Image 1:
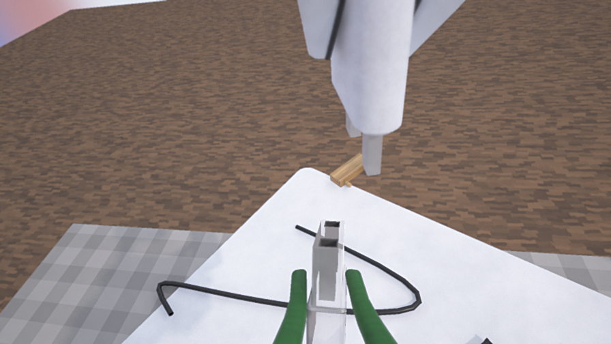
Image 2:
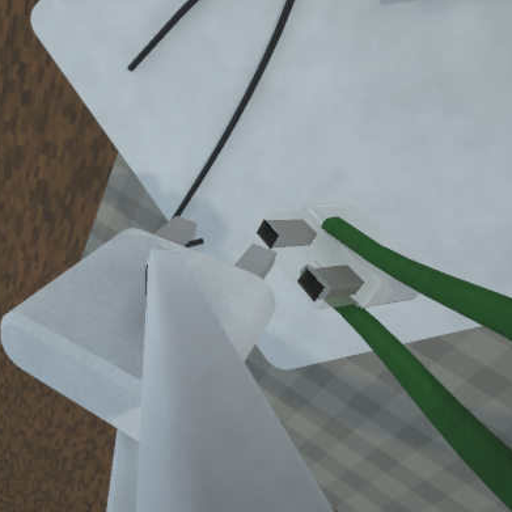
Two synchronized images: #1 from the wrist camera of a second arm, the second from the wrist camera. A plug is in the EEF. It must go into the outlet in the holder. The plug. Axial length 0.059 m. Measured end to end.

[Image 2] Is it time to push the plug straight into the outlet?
Not yet. Swing the plug's tail end 24 degrees up in the image and 23 degrees farther from the camera, pivoting on its tip. Roll it 14 degrees clockwise, as seen from its tail end. Shift the plug 0.007 m down in the image and 0.007 m farther from the camera. Then push it straight in.
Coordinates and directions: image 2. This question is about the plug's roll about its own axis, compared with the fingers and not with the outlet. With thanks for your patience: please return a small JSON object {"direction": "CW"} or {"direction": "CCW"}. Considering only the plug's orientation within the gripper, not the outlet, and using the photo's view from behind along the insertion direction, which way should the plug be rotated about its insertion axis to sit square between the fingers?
{"direction": "CW"}
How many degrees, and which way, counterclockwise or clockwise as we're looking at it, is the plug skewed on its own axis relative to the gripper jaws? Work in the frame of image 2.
3 degrees counterclockwise
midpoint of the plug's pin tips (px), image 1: (361, 149)
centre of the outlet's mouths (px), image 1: (330, 232)
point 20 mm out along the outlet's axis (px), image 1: (331, 176)
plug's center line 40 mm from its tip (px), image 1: (363, 25)
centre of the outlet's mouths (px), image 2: (287, 258)
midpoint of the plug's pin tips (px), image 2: (223, 238)
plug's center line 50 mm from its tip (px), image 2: (111, 353)
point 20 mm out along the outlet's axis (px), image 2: (236, 262)
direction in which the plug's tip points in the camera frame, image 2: [0.53, -0.35, 0.77]
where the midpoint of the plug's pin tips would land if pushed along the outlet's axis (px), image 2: (304, 234)
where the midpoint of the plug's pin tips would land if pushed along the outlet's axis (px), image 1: (358, 234)
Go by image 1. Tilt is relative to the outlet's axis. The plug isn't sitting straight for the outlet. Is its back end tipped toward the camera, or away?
Toward
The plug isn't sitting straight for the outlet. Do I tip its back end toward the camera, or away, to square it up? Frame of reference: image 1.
Away
